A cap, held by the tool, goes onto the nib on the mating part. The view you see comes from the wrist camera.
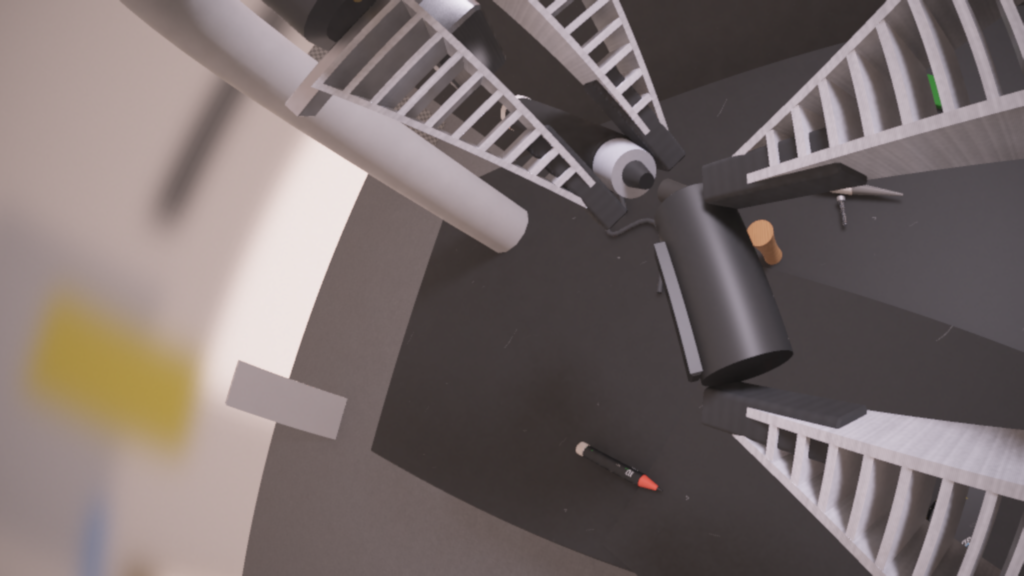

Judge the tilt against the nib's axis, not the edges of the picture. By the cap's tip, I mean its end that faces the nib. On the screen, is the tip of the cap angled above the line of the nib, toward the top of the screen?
Yes
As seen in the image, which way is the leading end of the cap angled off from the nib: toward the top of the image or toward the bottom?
top
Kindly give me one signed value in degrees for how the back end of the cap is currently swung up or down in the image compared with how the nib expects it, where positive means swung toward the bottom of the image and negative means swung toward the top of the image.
+30°
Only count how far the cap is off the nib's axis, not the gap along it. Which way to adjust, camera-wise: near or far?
Near.
